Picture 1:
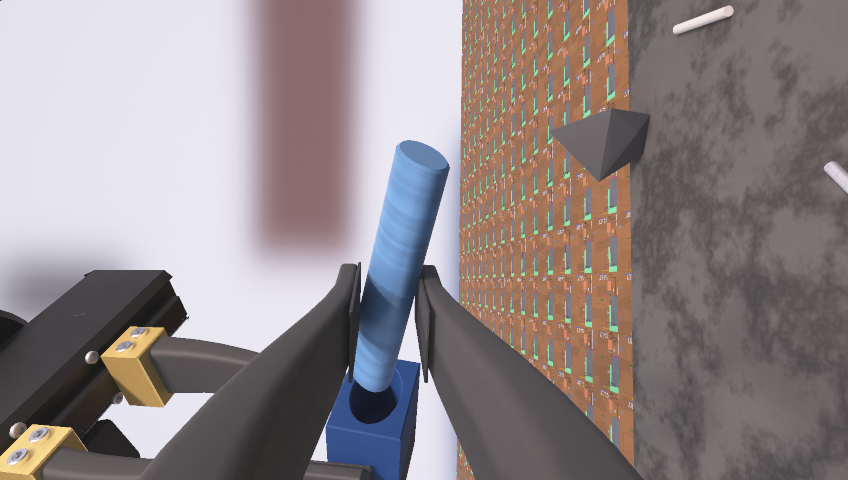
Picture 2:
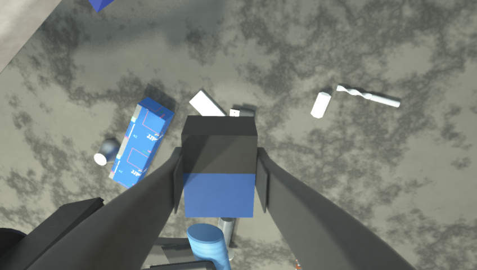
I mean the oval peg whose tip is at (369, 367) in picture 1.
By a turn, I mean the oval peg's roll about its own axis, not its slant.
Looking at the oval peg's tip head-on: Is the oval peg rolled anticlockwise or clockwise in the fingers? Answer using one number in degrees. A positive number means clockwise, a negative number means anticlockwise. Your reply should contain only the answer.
11
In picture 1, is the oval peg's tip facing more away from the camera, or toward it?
away
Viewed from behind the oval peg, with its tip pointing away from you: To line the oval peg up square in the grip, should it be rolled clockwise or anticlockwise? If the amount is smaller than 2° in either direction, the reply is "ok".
clockwise
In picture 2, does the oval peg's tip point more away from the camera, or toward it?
toward
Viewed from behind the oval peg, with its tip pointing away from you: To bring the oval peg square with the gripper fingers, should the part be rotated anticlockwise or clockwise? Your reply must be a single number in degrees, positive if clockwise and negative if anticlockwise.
11
